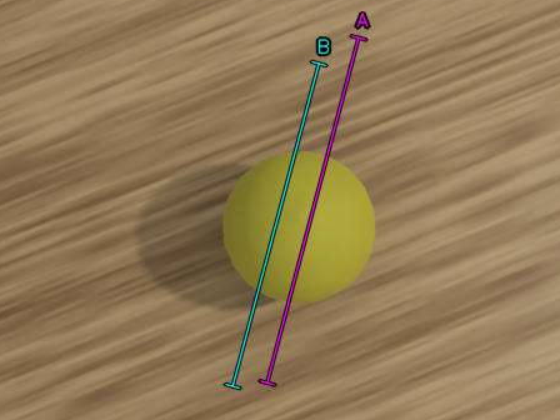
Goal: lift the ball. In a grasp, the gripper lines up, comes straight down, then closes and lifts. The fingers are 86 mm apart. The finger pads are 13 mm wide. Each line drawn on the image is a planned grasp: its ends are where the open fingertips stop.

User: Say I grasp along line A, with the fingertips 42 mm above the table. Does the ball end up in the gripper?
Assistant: No.
